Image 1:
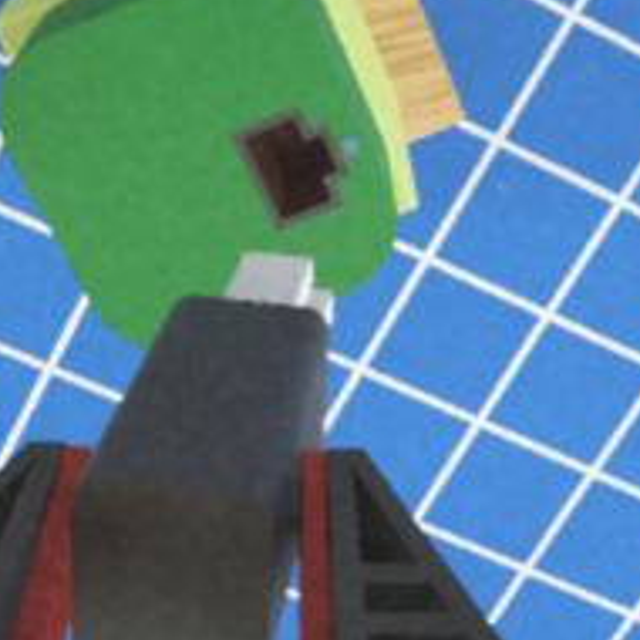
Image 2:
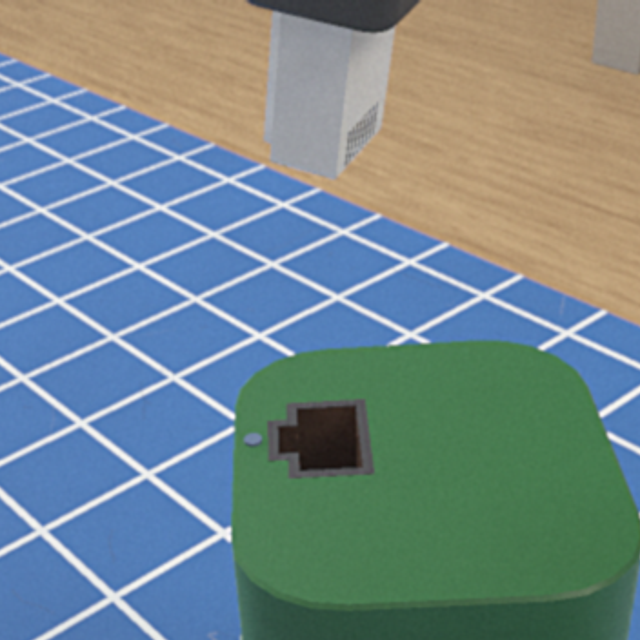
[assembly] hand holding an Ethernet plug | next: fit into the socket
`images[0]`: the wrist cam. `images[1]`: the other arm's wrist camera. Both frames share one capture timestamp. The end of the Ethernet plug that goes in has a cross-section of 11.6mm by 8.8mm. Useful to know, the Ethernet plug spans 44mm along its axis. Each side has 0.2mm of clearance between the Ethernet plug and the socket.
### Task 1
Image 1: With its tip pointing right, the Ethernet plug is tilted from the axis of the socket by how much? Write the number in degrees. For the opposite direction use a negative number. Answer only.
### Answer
9
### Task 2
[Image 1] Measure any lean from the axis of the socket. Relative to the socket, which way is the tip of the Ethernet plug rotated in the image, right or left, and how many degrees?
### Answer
Right, 9 degrees
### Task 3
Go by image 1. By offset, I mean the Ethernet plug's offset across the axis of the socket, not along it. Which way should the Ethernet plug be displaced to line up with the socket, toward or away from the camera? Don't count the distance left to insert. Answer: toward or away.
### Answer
toward
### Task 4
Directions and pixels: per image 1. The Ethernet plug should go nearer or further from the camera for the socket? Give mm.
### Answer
Nearer, 0.9 mm.
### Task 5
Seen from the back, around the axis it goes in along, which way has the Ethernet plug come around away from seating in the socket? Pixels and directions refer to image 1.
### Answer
Clockwise
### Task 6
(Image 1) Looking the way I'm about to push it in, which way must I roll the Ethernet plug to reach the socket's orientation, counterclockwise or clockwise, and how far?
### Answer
Counterclockwise, 25°.
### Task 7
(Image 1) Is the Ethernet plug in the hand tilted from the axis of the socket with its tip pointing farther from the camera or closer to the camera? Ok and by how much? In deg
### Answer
1° farther
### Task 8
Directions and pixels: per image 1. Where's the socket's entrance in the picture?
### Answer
[287, 169]
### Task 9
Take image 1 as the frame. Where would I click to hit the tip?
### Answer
[277, 306]
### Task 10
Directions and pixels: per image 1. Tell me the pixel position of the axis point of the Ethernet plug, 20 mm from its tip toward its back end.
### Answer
[237, 409]
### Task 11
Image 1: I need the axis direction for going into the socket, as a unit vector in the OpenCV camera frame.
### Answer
[-0.05, -0.35, 0.93]
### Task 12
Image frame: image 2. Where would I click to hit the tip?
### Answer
[326, 146]
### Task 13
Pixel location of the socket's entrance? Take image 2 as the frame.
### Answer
[328, 437]
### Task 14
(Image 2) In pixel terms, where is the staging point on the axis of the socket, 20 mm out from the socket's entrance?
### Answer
[322, 280]
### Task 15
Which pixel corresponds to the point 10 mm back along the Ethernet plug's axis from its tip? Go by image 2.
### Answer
[337, 45]
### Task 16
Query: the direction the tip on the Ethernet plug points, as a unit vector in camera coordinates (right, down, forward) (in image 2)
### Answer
[-0.05, 0.75, 0.66]
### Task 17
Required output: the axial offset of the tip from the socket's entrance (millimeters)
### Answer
34.3
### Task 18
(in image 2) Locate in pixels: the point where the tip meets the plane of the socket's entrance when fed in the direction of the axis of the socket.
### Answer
[337, 434]
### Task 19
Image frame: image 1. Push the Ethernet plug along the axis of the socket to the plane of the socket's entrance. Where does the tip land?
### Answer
[282, 176]
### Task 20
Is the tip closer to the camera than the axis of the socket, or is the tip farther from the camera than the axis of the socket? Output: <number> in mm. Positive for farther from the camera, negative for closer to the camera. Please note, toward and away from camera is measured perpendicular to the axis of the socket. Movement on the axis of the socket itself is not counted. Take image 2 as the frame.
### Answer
0.5
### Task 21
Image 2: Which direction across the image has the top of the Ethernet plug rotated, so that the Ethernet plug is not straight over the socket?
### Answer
Right
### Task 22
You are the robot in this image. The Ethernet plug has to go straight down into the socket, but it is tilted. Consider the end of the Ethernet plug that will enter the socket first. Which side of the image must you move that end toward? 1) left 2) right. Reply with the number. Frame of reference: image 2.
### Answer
2
